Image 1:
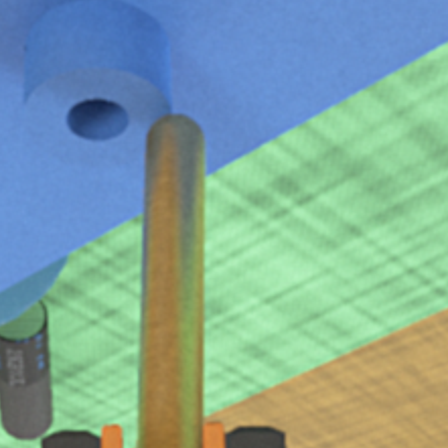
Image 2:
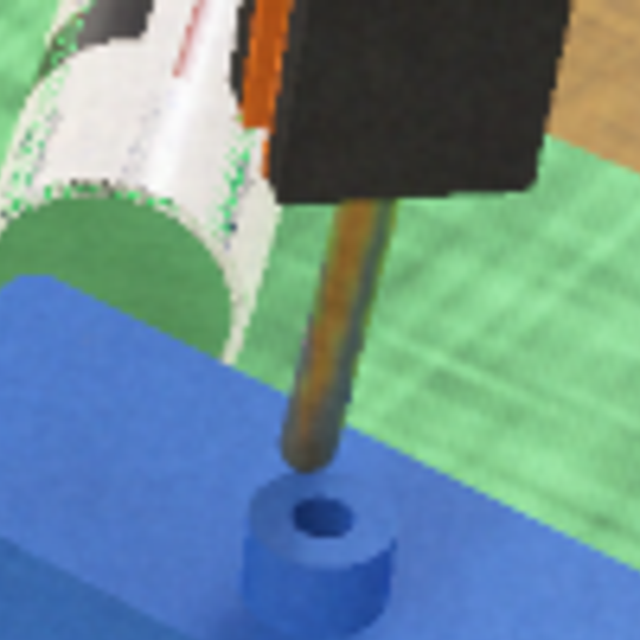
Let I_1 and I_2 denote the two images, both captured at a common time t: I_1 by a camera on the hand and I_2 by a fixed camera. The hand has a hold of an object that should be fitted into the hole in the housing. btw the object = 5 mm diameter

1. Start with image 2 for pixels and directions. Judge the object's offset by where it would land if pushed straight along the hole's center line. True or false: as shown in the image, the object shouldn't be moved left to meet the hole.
True
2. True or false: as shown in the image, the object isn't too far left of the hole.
False
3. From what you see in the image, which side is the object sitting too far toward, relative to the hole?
The left
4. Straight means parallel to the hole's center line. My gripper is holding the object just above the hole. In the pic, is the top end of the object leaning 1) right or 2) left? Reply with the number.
1
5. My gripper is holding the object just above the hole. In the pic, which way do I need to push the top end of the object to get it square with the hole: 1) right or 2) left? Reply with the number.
2
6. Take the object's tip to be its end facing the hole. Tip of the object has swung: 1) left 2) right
1
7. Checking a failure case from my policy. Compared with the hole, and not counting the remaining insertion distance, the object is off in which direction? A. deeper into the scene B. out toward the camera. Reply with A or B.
A
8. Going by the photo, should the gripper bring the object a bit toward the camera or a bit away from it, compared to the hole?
A bit toward the camera, 6 mm.
